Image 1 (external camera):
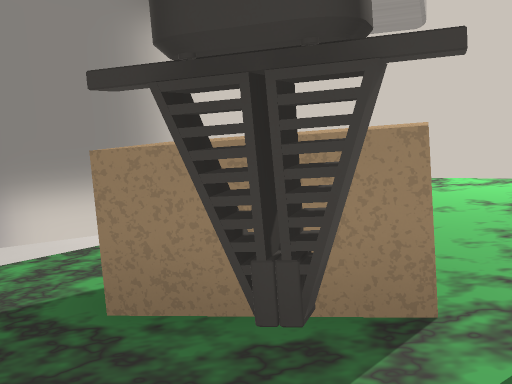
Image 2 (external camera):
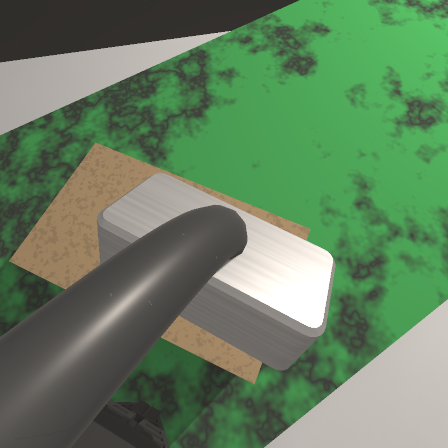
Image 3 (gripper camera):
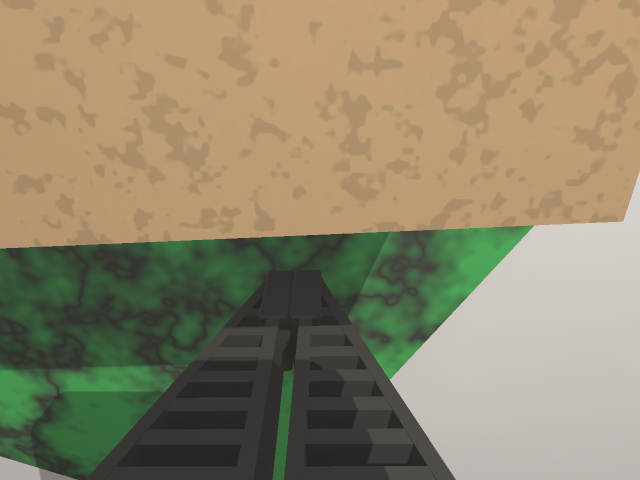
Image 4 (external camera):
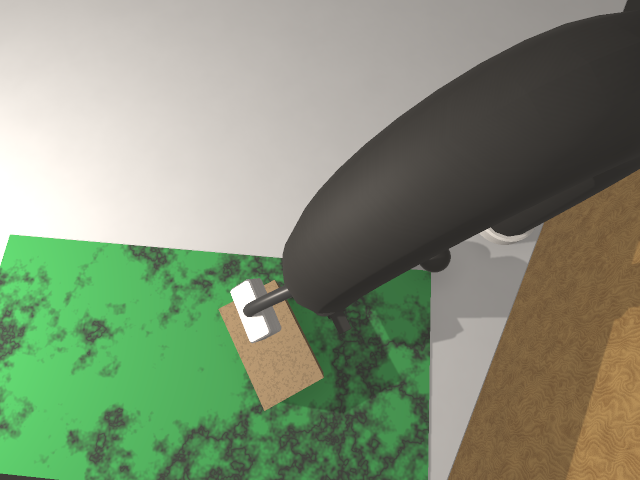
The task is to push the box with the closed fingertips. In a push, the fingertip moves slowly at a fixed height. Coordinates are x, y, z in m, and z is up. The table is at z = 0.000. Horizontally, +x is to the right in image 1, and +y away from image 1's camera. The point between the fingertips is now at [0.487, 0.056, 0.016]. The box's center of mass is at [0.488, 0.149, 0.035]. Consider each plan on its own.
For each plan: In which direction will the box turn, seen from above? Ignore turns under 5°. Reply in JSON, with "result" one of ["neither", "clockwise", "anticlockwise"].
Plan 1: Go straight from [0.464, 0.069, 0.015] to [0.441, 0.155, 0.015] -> {"result": "clockwise"}
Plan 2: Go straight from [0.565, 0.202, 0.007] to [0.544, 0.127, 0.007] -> {"result": "clockwise"}
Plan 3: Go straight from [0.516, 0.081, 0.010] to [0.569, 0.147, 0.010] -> {"result": "anticlockwise"}
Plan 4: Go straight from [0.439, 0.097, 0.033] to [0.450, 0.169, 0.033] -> {"result": "clockwise"}
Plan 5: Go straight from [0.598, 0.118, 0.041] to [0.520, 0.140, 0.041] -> {"result": "neither"}
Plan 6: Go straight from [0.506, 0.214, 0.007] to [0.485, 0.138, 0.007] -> {"result": "neither"}
